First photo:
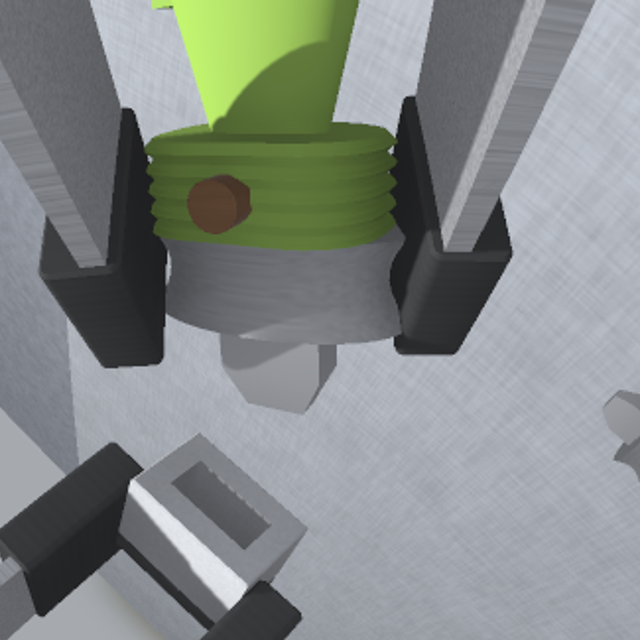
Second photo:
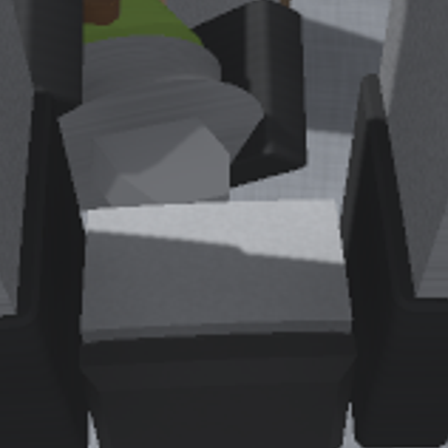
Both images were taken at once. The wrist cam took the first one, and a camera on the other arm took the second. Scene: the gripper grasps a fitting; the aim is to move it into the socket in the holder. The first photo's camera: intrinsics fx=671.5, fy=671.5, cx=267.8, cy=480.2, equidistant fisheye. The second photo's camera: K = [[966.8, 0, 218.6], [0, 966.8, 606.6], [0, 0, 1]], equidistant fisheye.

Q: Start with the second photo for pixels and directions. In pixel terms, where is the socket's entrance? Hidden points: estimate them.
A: (213, 253)

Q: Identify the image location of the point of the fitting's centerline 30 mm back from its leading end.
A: (107, 100)

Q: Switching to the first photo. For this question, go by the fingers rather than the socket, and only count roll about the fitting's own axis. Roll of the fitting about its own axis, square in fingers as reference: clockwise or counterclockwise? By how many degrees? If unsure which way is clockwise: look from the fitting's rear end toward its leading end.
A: Clockwise, 26.8°

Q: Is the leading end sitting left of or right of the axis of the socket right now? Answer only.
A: Right

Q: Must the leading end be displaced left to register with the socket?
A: Yes

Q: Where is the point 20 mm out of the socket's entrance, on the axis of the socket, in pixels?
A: (254, 431)

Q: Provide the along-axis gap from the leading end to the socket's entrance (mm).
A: 17.5 mm

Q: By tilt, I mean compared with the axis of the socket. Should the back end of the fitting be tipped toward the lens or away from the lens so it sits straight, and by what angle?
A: Toward the lens, 10.6°

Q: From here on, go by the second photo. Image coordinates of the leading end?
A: (196, 212)

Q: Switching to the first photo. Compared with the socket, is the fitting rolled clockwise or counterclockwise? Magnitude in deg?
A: Counterclockwise, 10.4°

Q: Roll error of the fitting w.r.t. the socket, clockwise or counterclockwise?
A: Counterclockwise

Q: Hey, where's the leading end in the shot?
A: (280, 402)

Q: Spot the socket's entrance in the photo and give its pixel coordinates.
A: (221, 503)

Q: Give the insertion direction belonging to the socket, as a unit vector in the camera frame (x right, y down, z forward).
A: [-0.30, 0.56, 0.77]

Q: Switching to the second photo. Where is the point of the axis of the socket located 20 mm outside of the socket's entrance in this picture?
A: (208, 143)

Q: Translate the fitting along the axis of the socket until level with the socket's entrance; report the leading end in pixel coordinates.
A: (198, 309)

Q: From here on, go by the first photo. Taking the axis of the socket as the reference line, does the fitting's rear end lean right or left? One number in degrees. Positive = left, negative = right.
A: 23.8

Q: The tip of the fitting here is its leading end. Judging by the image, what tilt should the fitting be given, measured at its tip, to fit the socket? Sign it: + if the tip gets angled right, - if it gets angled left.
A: -23.8°

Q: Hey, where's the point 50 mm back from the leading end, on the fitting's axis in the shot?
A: (266, 84)

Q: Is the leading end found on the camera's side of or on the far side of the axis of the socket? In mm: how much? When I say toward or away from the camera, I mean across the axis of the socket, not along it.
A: Far side, 10.6 mm

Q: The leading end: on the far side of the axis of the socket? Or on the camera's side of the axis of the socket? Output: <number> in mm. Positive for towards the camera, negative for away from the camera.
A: -10.6

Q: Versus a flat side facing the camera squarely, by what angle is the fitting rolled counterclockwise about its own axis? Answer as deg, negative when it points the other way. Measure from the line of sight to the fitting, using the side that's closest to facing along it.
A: -26.9

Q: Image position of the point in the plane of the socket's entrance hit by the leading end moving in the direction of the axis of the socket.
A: (250, 465)
